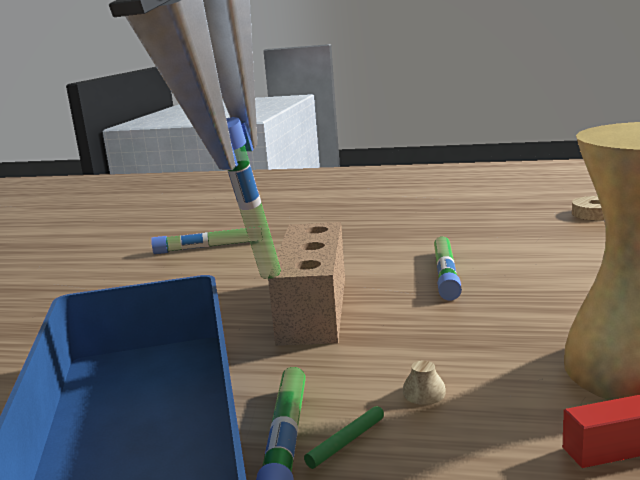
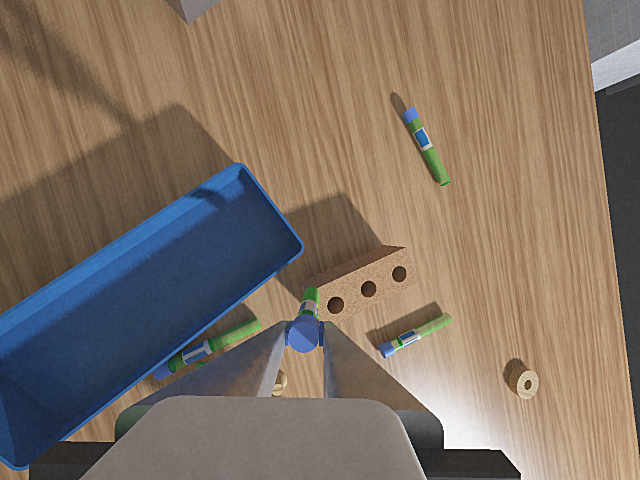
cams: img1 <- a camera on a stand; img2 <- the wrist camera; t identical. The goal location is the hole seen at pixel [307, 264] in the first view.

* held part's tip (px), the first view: (270, 273)
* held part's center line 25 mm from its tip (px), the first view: (260, 238)
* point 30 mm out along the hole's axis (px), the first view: (303, 217)
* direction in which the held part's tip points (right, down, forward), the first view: [0.21, 0.83, 0.52]
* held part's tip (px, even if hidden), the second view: (311, 293)
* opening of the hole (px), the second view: (335, 305)
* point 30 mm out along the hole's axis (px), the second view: (347, 315)
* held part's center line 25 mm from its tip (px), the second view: (310, 300)
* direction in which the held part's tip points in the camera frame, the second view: [0.01, -0.01, 1.00]
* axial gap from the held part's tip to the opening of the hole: 1.7 mm
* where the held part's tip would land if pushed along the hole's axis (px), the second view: (311, 292)
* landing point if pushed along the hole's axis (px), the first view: (271, 276)
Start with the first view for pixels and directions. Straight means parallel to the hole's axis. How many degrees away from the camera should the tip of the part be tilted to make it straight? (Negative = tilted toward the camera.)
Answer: -13°
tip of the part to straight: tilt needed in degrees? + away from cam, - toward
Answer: -13°
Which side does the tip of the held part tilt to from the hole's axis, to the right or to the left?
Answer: right
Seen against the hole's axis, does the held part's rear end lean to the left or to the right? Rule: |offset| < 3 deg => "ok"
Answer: left
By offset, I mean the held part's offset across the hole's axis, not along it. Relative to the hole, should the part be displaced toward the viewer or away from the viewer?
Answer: Away from the viewer
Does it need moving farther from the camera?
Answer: Yes.
